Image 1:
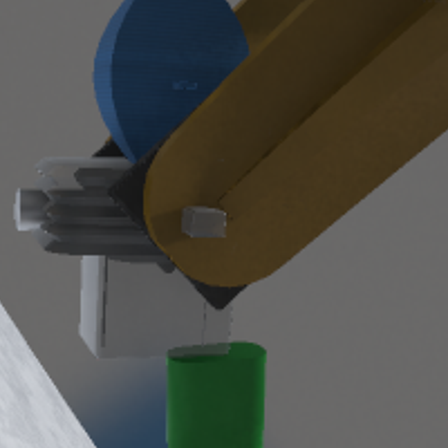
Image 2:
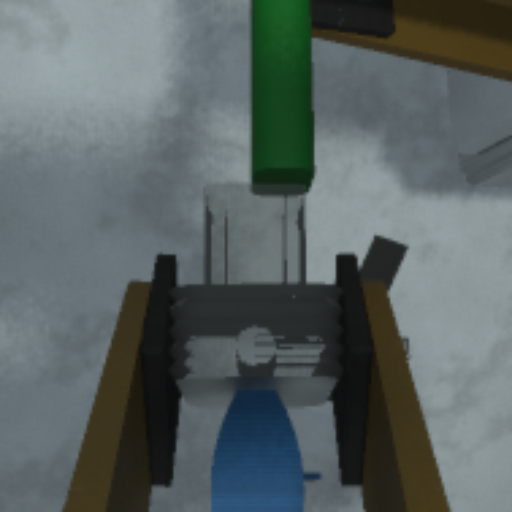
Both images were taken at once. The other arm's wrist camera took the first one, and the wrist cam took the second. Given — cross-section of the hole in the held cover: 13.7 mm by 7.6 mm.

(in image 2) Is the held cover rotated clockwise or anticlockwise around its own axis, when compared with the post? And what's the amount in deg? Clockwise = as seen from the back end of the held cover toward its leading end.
2° anticlockwise
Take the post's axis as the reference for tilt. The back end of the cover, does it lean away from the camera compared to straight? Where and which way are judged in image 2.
No
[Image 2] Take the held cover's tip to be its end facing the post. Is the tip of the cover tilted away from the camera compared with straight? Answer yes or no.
yes
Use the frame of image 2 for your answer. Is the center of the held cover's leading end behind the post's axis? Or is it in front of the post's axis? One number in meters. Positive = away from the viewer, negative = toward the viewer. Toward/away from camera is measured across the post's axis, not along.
+0.0080
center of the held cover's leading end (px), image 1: (152, 344)
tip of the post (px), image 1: (216, 352)
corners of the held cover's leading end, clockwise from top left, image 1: (78, 334), (201, 331), (230, 356), (96, 360)
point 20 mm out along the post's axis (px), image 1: (217, 204)
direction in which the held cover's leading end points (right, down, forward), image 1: [-0.08, 0.92, 0.38]
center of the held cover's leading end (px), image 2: (254, 205)
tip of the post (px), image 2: (282, 182)
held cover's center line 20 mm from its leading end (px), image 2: (256, 359)
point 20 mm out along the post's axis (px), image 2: (283, 347)
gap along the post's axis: 0.0008 m
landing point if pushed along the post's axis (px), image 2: (254, 199)
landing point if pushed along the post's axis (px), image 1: (152, 350)
